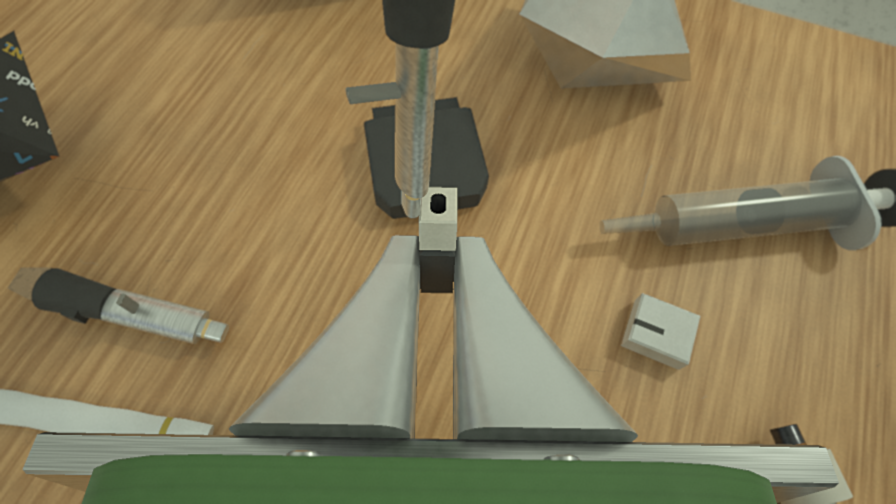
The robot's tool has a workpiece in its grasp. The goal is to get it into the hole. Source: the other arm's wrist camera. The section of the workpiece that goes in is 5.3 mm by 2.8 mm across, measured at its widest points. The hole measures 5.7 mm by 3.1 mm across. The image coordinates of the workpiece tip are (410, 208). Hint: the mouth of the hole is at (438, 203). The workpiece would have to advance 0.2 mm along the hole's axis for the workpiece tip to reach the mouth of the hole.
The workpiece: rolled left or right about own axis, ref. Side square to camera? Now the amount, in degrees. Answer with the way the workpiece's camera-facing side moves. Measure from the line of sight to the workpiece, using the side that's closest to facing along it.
17.7 deg right
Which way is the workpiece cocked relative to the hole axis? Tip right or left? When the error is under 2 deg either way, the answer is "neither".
Left
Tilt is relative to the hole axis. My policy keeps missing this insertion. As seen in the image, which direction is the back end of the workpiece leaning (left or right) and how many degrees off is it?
Right, 3.0 degrees
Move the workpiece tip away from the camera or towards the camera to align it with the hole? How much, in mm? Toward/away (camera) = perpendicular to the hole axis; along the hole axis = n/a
1.5 mm away
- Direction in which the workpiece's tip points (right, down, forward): [-0.07, 0.65, 0.76]
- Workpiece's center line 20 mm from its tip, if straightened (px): (407, 117)
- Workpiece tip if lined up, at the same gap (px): (438, 202)
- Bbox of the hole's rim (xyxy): [430, 193, 446, 214]
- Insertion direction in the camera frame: [-0.02, 0.64, 0.77]
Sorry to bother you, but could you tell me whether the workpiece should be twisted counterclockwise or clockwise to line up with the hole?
Clockwise
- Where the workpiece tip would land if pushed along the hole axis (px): (410, 209)
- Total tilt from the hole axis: 3.0 deg
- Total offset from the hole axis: 5.4 mm
